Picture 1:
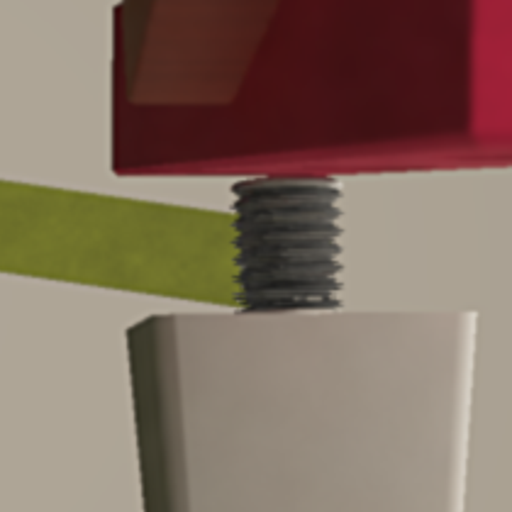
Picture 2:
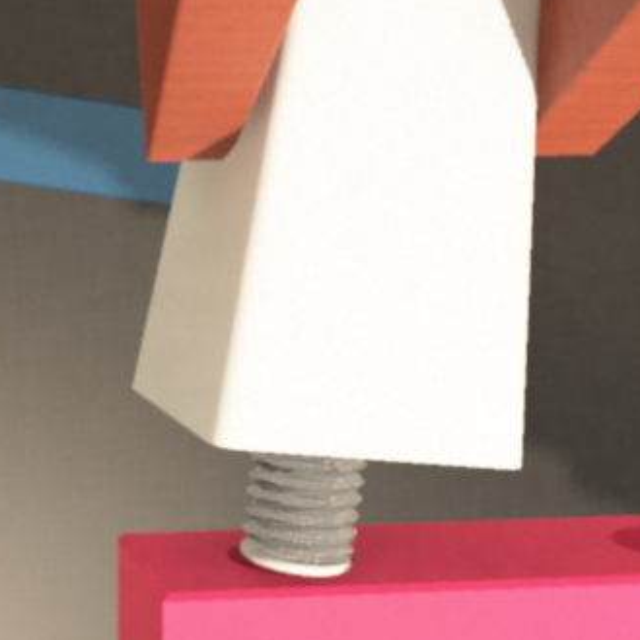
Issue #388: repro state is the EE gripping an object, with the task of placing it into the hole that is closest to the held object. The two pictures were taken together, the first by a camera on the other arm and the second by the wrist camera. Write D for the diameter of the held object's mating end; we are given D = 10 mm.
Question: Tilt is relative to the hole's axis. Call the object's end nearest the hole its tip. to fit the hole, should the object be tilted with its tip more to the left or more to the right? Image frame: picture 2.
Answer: right

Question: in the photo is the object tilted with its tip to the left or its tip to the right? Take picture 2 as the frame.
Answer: left

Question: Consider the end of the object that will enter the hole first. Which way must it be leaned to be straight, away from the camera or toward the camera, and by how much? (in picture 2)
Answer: Away from the camera, 2°

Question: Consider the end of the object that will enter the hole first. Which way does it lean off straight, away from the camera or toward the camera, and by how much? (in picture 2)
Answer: Toward the camera, 2°

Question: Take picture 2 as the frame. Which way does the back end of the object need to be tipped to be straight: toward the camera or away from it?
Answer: The back end needs to be tipped toward the camera.

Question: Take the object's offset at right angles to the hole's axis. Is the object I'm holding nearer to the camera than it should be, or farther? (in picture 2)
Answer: It's nearer than it should be.

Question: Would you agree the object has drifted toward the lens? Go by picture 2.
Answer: Yes

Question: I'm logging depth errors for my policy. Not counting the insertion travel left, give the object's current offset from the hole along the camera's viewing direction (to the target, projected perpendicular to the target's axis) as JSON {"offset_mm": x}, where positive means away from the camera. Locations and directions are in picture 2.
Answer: {"offset_mm": -3.5}
